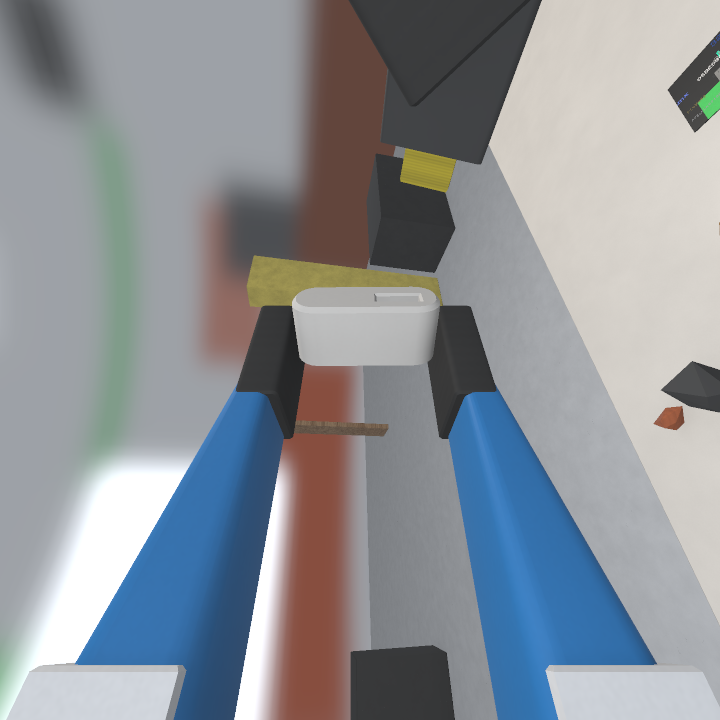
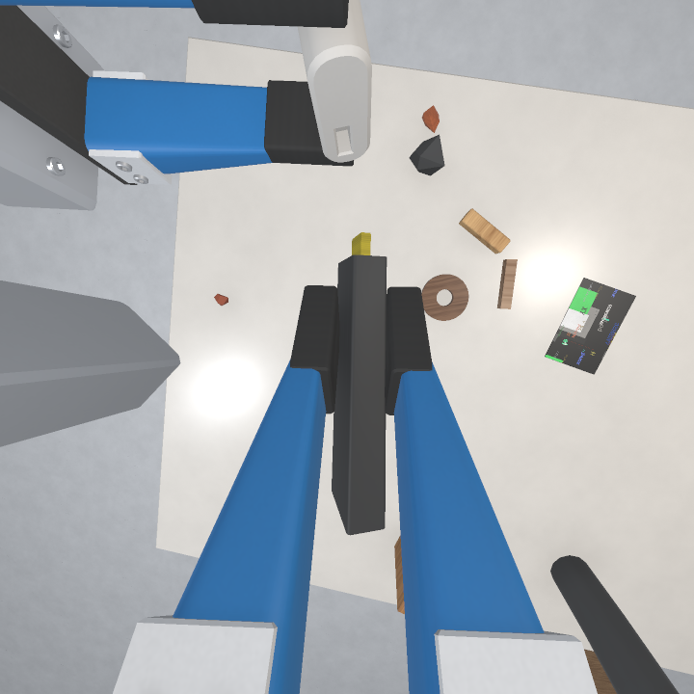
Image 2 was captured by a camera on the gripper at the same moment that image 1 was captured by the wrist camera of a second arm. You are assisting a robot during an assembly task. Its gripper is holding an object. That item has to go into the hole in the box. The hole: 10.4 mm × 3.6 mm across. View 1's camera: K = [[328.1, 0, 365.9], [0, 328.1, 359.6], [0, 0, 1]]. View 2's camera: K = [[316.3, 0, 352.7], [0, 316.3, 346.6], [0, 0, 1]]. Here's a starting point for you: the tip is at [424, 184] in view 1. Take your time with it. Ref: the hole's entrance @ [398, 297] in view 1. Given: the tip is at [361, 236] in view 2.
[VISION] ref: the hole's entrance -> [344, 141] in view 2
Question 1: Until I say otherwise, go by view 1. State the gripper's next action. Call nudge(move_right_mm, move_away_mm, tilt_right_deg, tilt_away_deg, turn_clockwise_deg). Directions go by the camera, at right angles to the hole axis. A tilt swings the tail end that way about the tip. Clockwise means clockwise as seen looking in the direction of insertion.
nudge(-3.8, -0.5, -9, 11, -17)
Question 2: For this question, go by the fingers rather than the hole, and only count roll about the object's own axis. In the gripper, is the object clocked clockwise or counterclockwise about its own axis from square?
clockwise
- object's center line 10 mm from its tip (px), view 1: [438, 124]
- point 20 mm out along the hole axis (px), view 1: [403, 207]
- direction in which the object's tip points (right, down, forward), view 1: [-0.12, 0.67, 0.73]
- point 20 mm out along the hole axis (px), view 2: [358, 216]
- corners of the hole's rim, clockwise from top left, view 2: [335, 130], [349, 127], [351, 152], [339, 155]
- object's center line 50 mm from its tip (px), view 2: [357, 409]
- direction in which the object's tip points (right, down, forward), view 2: [0.02, -0.99, -0.13]
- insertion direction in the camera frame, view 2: [-0.18, -0.98, 0.00]
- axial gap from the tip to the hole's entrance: 2.4 cm
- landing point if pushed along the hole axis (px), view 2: [345, 150]
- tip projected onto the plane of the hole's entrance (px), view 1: [414, 297]
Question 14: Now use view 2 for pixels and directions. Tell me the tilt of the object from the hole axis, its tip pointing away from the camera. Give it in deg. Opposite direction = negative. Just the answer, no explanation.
-7
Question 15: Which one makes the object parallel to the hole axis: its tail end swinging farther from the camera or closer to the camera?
closer
